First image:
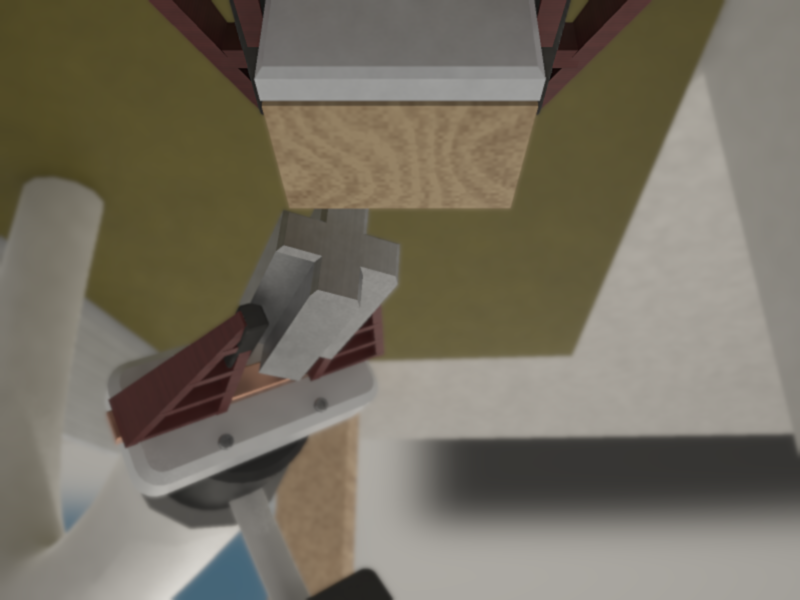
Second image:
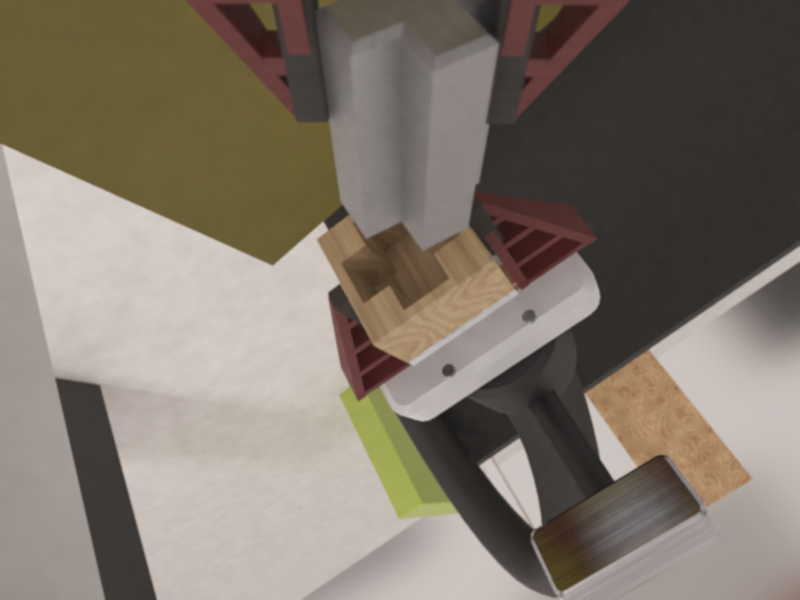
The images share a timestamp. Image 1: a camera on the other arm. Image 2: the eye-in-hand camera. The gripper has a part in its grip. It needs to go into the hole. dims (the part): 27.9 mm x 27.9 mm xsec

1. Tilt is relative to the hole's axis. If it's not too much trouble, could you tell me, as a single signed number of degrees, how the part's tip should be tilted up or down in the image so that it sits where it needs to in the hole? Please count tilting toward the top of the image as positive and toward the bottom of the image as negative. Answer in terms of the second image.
+10.4°

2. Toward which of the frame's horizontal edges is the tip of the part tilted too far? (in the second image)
Toward the bottom edge

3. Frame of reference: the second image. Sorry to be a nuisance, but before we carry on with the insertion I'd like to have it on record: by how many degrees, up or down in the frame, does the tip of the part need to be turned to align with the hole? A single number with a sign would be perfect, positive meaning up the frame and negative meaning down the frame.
+10.4°

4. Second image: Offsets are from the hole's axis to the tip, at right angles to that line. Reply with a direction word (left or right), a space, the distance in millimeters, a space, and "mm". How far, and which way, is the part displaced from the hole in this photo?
right 15 mm

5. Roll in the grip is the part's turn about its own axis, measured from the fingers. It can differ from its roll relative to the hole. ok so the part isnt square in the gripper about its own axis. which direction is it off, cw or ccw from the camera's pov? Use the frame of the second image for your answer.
ccw

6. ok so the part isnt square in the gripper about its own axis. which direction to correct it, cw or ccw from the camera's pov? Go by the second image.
cw

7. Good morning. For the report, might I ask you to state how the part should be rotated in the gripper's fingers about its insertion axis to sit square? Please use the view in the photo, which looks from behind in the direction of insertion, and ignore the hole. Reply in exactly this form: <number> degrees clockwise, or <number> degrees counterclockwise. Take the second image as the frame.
31.4 degrees clockwise

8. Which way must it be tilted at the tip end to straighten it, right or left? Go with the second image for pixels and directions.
right

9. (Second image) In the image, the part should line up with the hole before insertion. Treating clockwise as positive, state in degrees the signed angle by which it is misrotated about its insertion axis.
-3.2°

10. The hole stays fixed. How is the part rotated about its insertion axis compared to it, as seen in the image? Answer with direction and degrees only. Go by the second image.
counterclockwise 3.2 degrees
